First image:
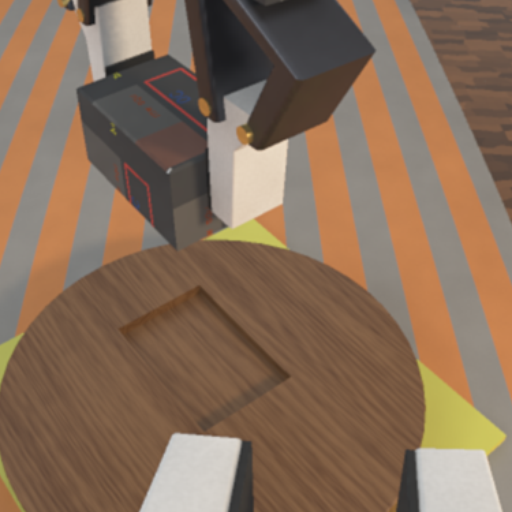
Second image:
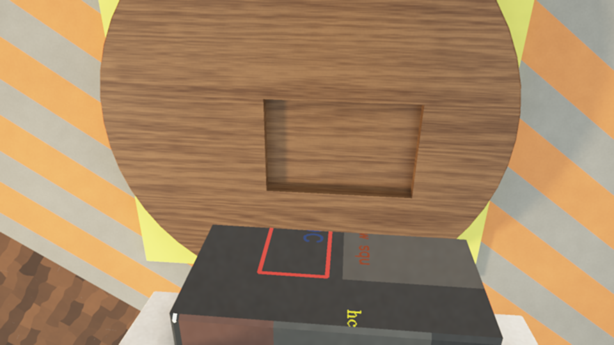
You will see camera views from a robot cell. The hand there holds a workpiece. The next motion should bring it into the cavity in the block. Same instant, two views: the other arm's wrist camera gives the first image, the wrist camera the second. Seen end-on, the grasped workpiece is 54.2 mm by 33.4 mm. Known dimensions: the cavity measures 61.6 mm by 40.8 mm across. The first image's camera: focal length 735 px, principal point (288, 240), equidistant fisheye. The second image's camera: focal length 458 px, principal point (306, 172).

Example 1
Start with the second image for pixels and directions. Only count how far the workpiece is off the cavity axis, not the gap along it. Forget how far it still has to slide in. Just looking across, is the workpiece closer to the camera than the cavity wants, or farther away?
closer
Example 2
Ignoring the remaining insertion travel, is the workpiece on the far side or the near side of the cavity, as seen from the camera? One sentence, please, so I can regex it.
It is on the near side.
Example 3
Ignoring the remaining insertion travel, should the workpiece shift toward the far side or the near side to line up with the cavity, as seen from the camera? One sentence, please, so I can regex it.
It should shift toward the far side.
